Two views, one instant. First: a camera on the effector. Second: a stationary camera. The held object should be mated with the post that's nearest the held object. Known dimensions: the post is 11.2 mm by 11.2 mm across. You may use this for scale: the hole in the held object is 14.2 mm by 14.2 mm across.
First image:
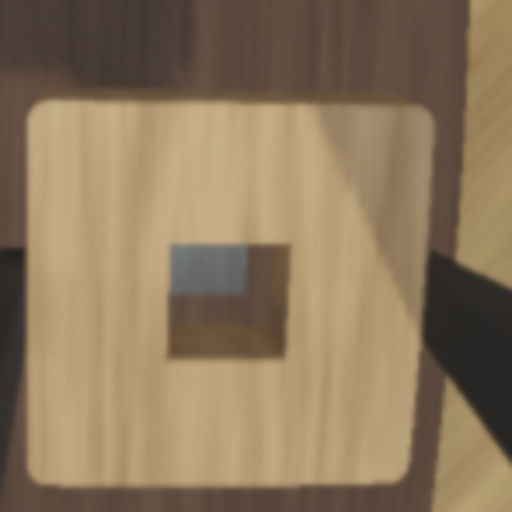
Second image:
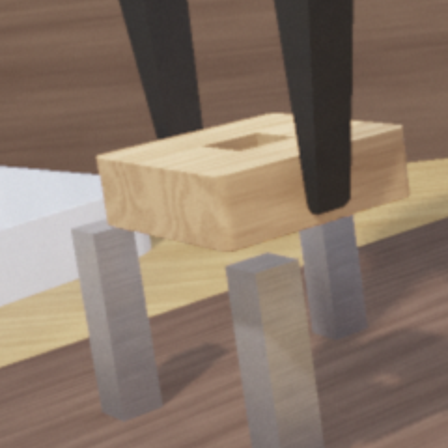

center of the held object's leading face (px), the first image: (217, 271)
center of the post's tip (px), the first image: (206, 254)
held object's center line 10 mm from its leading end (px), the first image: (224, 292)
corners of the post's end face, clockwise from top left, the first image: (166, 214), (248, 215), (245, 294), (164, 293)
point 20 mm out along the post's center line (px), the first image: (220, 294)
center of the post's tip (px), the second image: (261, 262)
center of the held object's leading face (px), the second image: (257, 210)
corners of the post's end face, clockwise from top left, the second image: (224, 266), (267, 252), (298, 259), (255, 273)
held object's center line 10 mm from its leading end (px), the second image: (251, 163)
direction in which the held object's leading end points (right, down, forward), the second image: [0.11, 0.97, 0.22]
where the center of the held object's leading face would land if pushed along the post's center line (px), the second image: (265, 262)
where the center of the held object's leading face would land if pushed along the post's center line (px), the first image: (209, 250)
